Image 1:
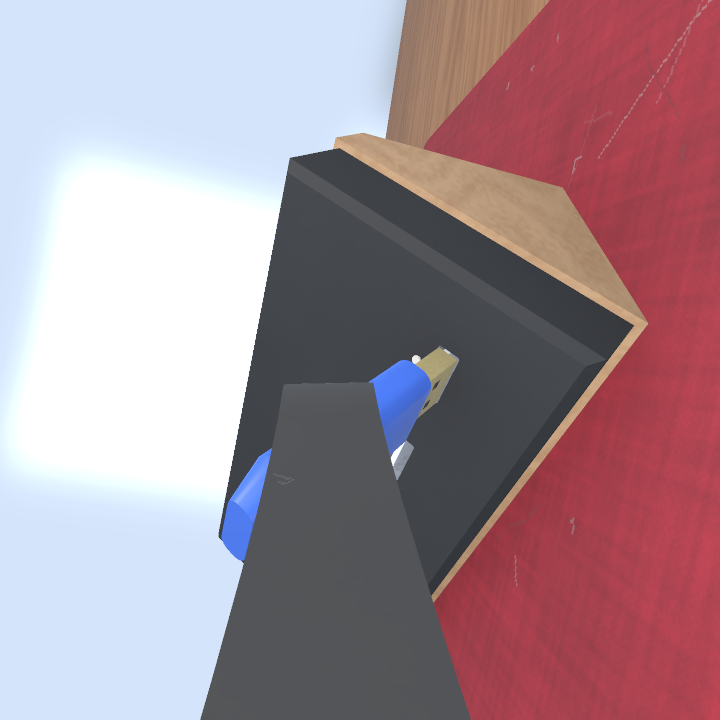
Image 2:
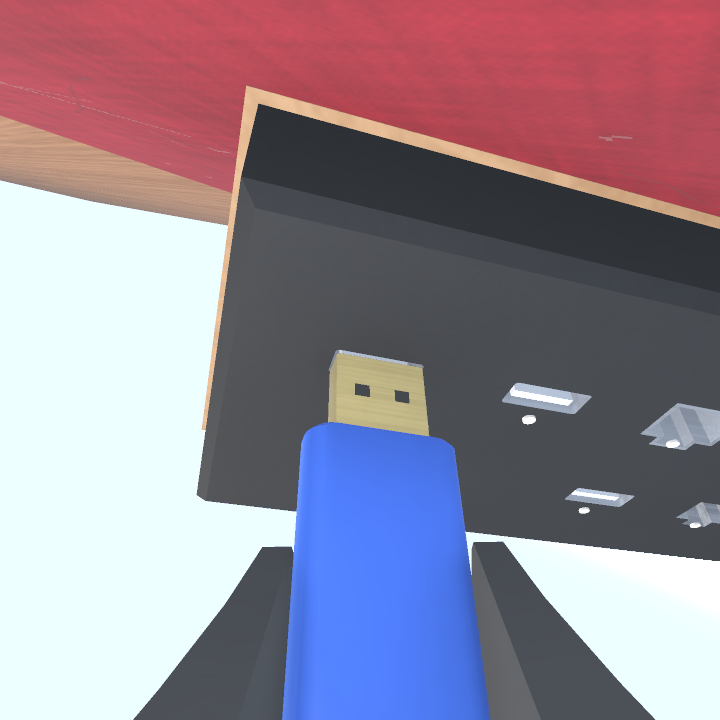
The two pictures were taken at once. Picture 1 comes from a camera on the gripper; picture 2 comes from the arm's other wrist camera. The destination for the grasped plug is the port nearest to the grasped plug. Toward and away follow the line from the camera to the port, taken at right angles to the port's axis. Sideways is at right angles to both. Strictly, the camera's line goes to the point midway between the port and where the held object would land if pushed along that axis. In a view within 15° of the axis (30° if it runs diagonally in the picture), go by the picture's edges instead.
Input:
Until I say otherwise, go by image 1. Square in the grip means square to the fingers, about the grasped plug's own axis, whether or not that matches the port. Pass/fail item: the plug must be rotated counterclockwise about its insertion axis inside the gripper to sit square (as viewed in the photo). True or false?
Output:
True

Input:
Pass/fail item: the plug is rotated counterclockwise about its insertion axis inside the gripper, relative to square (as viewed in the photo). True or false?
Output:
False

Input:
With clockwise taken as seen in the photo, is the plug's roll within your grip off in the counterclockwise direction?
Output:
No
